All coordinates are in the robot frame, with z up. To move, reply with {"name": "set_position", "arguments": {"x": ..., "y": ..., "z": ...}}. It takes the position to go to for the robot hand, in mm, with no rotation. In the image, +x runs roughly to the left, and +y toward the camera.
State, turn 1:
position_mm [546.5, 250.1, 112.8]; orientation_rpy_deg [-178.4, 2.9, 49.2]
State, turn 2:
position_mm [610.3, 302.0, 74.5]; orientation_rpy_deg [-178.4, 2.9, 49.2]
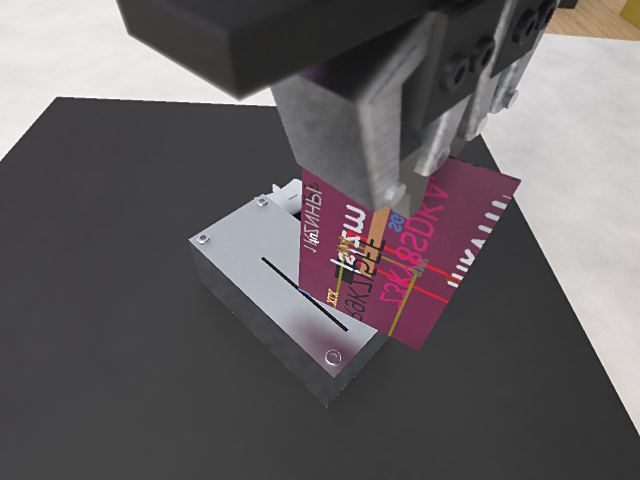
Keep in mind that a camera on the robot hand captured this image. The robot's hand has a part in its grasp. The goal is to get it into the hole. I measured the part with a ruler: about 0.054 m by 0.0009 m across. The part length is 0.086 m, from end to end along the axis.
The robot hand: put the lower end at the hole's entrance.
{"name": "set_position", "arguments": {"x": 633.6, "y": 285.0, "z": 64.3}}
